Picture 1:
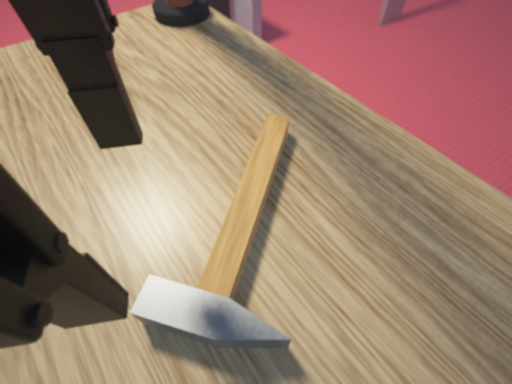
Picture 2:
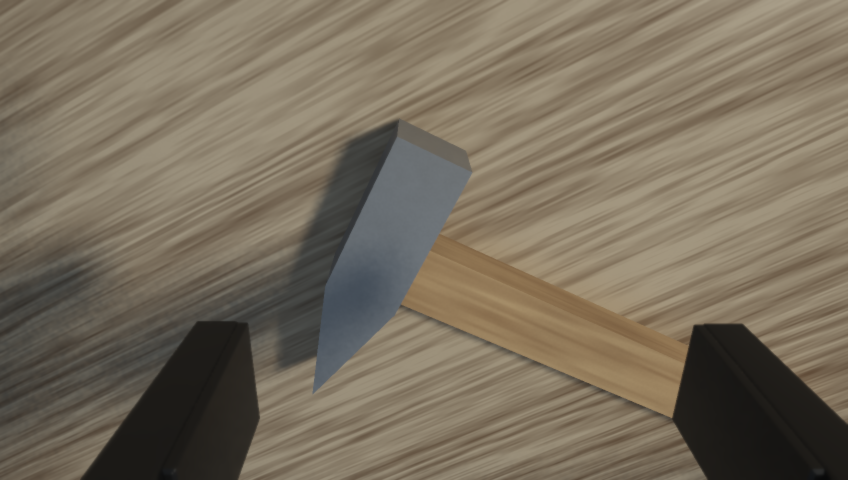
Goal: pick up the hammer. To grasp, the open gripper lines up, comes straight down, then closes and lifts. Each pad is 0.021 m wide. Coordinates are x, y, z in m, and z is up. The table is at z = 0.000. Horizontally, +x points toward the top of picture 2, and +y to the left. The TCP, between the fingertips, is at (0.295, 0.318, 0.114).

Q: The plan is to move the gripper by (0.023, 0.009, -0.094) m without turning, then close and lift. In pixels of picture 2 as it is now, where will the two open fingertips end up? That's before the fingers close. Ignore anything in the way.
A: (294, 125) and (539, 127)

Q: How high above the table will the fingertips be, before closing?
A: 0.019 m

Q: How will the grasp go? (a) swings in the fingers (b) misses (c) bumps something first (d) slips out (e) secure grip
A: d

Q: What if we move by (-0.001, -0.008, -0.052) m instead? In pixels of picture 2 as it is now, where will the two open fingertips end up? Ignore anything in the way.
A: (335, 252) and (626, 254)

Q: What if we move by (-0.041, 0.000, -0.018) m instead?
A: (295, 470) and (618, 470)

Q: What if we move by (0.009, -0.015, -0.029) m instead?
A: (352, 254) and (702, 256)
